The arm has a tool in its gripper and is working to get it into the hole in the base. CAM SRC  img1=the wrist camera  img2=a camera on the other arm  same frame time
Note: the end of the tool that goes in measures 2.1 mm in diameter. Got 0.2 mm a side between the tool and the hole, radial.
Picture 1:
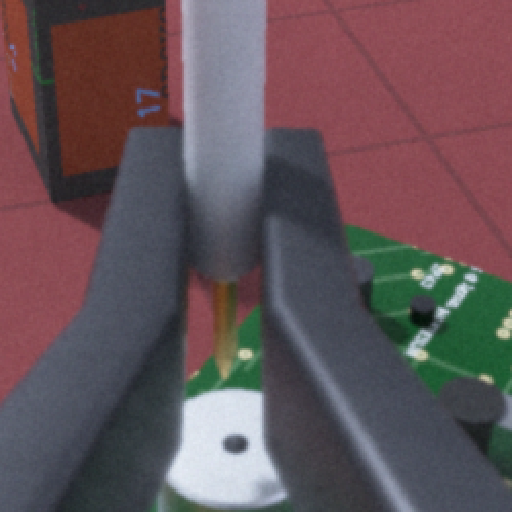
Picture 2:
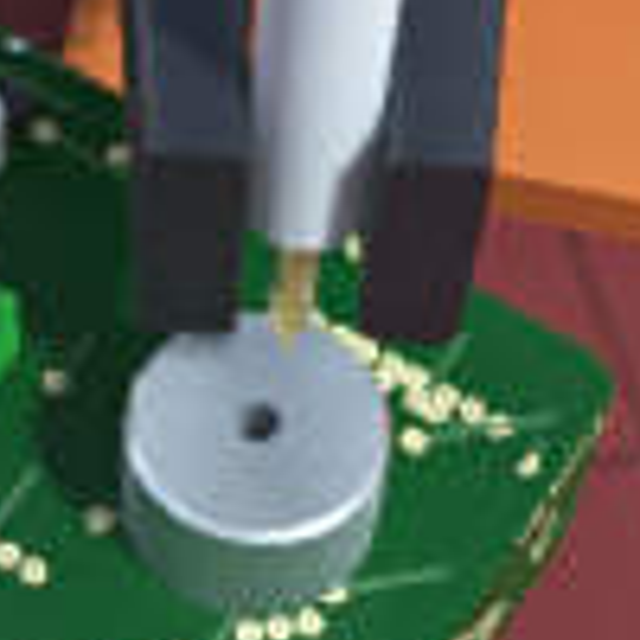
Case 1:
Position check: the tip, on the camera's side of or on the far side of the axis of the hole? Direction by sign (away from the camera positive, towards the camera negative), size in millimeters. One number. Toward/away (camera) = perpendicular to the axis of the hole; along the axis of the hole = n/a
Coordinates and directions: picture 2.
0.0
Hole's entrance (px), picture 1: [235, 444]
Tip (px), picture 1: [224, 377]
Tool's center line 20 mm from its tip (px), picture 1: [224, 201]
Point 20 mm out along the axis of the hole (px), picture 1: [236, 281]
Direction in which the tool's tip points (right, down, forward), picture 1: [0.01, 0.81, 0.58]
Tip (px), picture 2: [286, 347]
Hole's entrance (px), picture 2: [258, 421]
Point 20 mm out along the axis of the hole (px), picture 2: [280, 226]
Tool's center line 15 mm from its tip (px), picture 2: [305, 190]
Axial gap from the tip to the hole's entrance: 8.5 mm
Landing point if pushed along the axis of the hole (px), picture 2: [276, 424]
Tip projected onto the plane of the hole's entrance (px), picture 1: [224, 442]
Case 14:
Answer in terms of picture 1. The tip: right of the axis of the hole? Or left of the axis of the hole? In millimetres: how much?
Left, 1.0 mm
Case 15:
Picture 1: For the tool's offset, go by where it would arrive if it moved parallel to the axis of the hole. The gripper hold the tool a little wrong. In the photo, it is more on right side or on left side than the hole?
Left side
